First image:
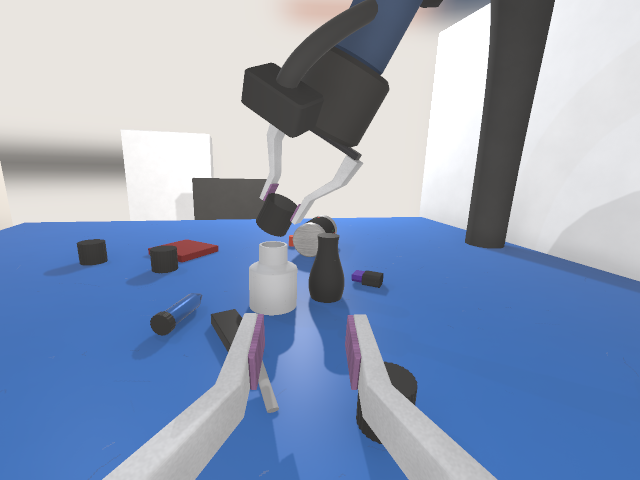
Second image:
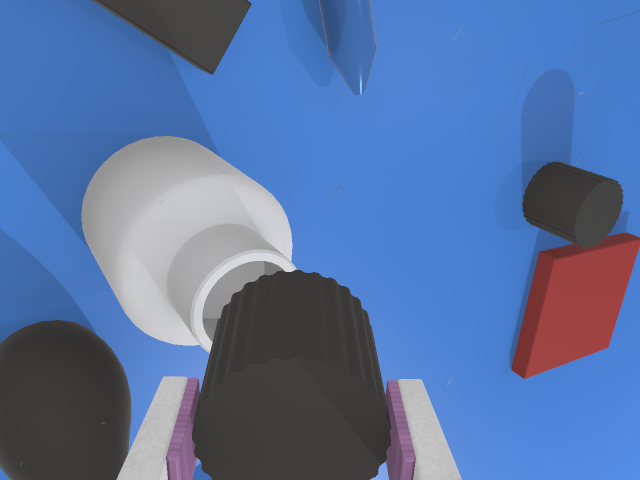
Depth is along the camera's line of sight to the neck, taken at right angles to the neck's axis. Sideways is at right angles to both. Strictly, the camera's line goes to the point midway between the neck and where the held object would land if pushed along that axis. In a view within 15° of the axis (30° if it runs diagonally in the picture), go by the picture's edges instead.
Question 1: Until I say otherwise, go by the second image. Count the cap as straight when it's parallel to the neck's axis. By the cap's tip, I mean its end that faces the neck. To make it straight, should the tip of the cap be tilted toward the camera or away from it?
The tip should be tilted 18.0° toward the camera.
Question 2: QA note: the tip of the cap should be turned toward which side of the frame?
Left
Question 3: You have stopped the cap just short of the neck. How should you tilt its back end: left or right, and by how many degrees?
Right, 23.3°
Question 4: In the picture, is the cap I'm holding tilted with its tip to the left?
No
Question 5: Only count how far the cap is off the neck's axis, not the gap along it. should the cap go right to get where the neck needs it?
no
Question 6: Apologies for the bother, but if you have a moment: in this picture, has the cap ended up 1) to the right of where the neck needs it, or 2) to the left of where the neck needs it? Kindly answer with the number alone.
1
